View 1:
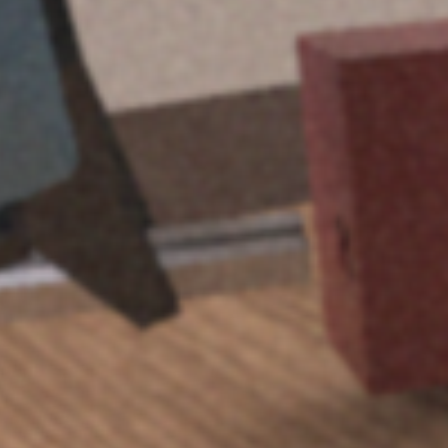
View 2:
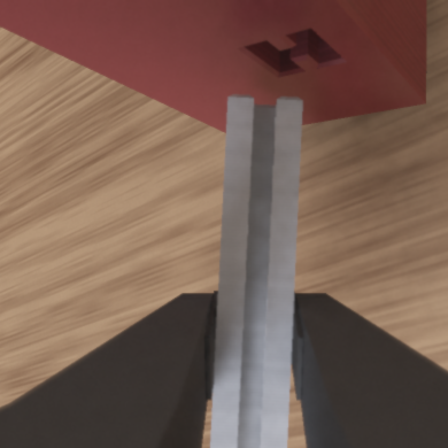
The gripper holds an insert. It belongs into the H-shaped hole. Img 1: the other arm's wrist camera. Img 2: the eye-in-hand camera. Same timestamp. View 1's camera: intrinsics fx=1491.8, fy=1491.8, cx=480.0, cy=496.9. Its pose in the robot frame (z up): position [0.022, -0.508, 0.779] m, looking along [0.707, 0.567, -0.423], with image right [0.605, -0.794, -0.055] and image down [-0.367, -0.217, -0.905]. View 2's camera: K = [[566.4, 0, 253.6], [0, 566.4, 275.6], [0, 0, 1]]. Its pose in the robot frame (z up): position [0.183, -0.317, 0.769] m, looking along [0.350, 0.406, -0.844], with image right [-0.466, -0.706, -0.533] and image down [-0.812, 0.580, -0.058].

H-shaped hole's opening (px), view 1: (344, 248)
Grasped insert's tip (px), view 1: (306, 247)
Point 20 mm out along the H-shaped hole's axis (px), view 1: (244, 261)
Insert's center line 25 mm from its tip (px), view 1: (181, 263)
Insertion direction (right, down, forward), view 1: [0.95, -0.18, 0.26]
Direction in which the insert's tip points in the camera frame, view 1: [0.96, -0.16, 0.23]
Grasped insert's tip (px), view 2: (264, 106)
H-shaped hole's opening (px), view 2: (293, 55)
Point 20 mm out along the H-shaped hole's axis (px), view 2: (291, 195)
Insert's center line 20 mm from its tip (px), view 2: (258, 243)
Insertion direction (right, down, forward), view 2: [0.02, -1.00, 0.06]
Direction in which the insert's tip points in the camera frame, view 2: [0.05, -1.00, 0.04]
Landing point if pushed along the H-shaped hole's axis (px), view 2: (265, 62)
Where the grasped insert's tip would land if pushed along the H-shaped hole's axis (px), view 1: (338, 242)
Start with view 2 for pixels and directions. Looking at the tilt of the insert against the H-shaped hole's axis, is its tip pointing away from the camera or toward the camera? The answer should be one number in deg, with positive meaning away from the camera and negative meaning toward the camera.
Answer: -0.9
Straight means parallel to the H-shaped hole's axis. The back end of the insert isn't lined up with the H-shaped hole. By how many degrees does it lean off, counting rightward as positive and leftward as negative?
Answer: -1.7°
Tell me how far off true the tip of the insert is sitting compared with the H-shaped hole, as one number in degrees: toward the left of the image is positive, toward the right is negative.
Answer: -1.7°
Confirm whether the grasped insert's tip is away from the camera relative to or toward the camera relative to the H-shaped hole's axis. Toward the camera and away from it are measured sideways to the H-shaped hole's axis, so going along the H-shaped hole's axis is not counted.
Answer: Away
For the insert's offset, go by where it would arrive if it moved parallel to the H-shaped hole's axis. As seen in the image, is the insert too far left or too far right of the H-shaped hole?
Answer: Too far left
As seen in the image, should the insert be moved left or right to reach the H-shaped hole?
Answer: Right
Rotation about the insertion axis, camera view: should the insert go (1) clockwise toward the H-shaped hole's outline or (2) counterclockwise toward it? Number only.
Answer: 2
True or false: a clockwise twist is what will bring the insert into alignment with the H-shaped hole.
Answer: False
